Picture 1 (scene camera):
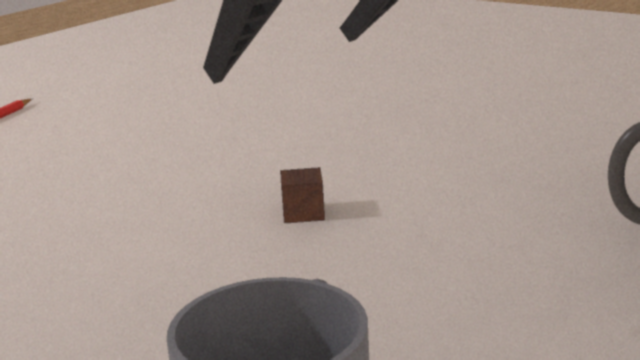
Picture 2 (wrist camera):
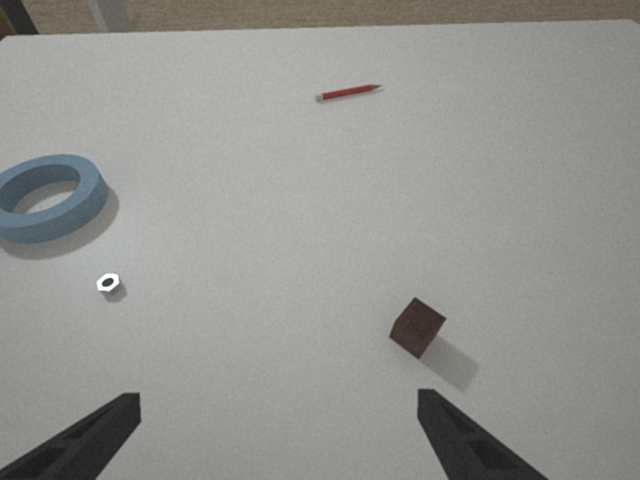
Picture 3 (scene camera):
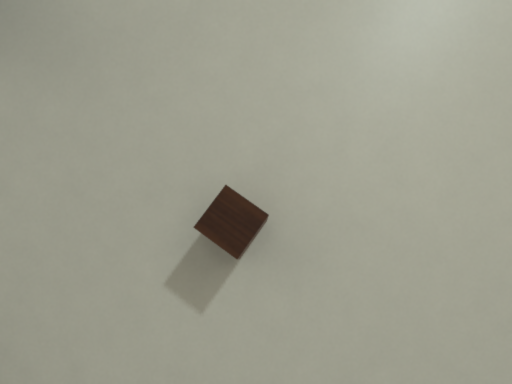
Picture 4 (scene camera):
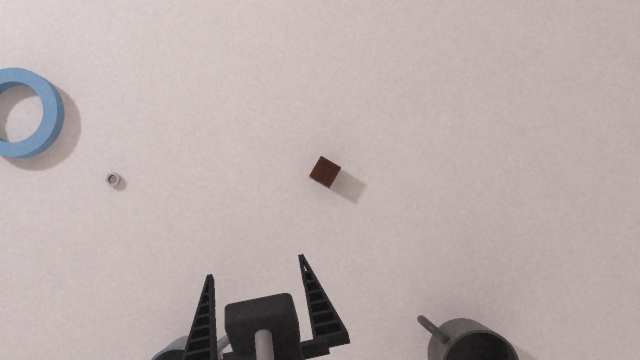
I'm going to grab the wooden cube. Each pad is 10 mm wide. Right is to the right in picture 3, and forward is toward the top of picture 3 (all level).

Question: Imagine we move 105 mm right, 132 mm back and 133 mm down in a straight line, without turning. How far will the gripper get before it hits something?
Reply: About 195 mm
